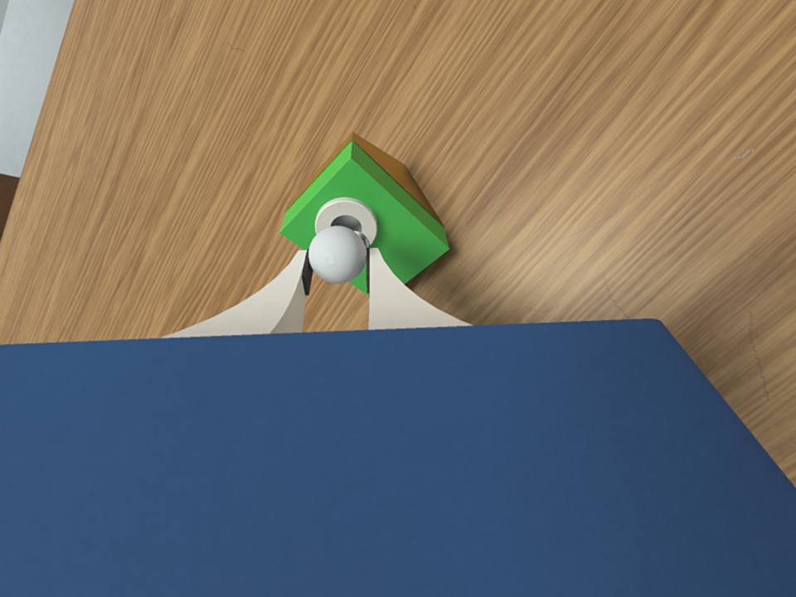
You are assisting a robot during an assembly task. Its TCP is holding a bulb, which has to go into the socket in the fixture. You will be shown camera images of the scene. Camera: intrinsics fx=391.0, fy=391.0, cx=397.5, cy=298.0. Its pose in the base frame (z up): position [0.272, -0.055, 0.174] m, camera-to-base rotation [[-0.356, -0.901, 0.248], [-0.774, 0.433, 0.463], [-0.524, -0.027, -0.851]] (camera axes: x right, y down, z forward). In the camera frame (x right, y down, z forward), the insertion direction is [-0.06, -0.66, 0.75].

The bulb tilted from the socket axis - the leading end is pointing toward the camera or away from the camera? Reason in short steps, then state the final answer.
Leading end at (355, 245)
30 mm back along its center line: (333, 257)
If it were straight, that would be at (354, 295)
The difference has a component of 29.4 px toward the camera
At about 2.39 px/mm, that's 29.4 / 2.39 = 12.3 mm
Its back end leans asin(12.3 / 30) = 24° that way, so its leading end points away from the camera
Answer: away
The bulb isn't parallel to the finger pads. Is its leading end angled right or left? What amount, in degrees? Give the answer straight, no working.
right, 11 degrees
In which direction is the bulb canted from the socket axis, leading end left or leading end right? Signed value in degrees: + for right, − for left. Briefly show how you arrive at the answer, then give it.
Leading end at (355, 245)
30 mm back along its center line: (333, 257)
If it were straight, that would be at (354, 295)
The difference has a component of 22.7 px left
At about 3.05 px/mm, that's 22.7 / 3.05 = 7.4 mm
Its back end leans asin(7.4 / 30) = 14° that way, so its leading end points right
Answer: 14
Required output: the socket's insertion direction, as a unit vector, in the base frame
[0.80, 0.11, -0.59]
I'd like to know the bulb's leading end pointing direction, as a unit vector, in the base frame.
[0.42, 0.22, -0.88]
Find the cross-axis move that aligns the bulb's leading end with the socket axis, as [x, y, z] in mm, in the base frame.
[1.4, 3.1, 2.5]
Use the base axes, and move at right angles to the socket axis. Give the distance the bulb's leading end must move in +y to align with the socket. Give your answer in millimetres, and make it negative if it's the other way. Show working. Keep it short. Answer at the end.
Move right ≈ -4.2 mm, along [-0.37, -0.68, -0.63]
Move away from the camera ≈ 0.3 mm, along [-0.47, 0.72, -0.50]
y: -4.2 × -0.68 + 0.3 × 0.72 = 3.1 mm
Answer: 3.1
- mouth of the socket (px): (346, 229)
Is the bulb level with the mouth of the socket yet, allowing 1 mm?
no
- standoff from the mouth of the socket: 12.4 mm
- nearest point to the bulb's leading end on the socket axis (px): (345, 245)
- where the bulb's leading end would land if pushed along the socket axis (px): (356, 229)
